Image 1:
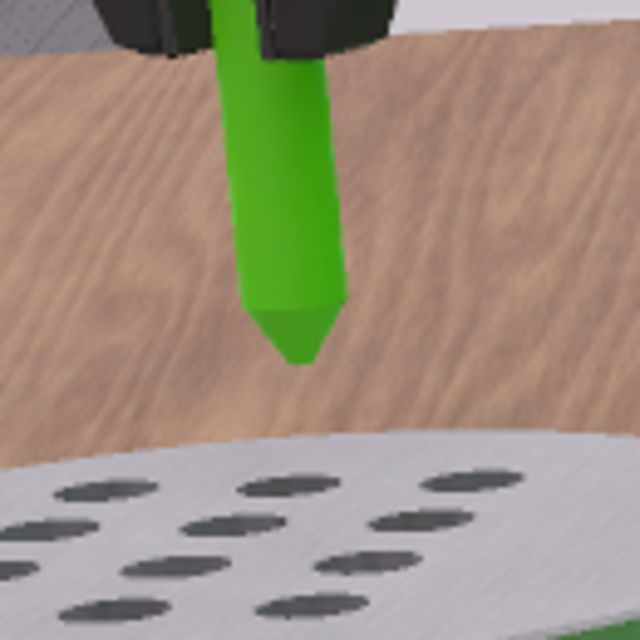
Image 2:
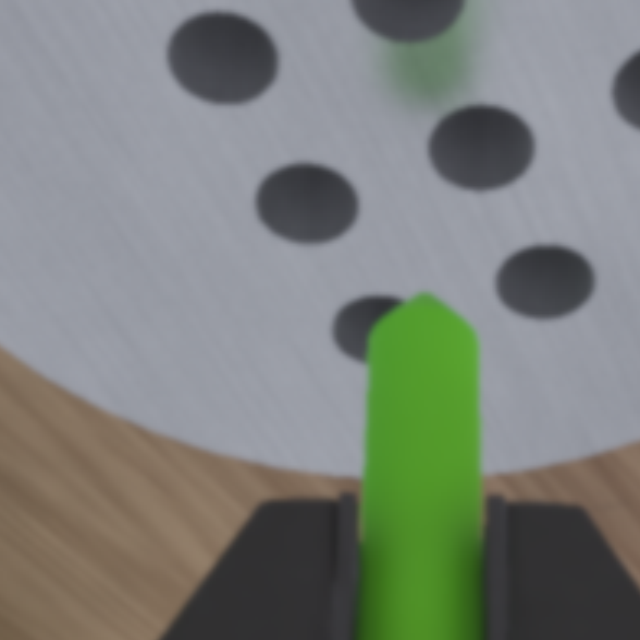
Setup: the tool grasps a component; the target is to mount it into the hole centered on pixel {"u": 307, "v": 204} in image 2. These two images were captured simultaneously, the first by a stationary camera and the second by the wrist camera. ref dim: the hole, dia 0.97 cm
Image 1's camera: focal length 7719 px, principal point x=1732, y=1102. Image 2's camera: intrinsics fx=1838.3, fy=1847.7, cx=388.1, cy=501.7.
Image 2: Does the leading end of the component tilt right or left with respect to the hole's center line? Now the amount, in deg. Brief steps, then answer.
Leading end at x=424, y=300
30 mm back along its center line: x=420, y=571
If it were straight, that would be at x=420, y=571
The difference has a component of 0.0 px right
At about 13.14 px/mm, that's 0.0 / 13.14 = 0.0 mm
Its back end leans asin(0.0 / 30) = 0° that way
Final answer: 0°
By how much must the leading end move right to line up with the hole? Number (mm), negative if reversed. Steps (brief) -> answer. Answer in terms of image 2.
Leading end at x=424, y=300, hole at x=307, y=204
Gap along the axis ≈ 13.9 mm
Pushed straight in, it lands at x=426, y=197
Its miss has a component of 118.7 px right
Scale that way ≈ 10.87 px/mm
Offset = 118.7 / 10.87 = 10.9 mm
Final answer: -10.9
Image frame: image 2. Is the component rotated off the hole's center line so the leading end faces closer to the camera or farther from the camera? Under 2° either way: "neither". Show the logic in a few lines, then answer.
If it were straight, the component would be seen about 43° from end-on
It's seen about 43° from end-on
Its back end leans 43 - 43 = 0°
Final answer: neither
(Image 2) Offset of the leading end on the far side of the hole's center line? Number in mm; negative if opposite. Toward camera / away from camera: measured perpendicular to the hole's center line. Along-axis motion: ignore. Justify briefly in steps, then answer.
Image 2: leading end at x=424, y=300, hole at x=307, y=204
Image 1: leading end at x=301, y=363, hole at x=421, y=521
Let g be the gap along the axis, d the offset away from image 2's camera, and s the offset to the right in image 2
s ≈ 10.9 mm
In image 2 it looks 7.3 mm out along the axis: 0.64 g + 0.77 d - 0.04 s = 7.3
In image 1 it looks 14.8 mm out along the axis: 0.98 g + 0.14 d + 0.13 s = 14.8
Solving: g = 13.9 mm, d = -1.5 mm
Final answer: -1.5
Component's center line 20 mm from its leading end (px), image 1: x=278, y=139
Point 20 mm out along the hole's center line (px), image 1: x=399, y=298
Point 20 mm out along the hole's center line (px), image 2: x=294, y=357
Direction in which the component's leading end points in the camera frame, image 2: [0.02, -0.75, 0.66]
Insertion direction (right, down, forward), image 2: [0.02, -0.75, 0.66]
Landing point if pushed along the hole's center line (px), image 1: x=316, y=516
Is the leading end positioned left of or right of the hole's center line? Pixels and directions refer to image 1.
Left
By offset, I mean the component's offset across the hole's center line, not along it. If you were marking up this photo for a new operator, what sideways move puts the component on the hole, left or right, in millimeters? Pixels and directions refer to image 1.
Right, 9.1 mm
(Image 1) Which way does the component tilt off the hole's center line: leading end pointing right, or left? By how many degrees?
0°
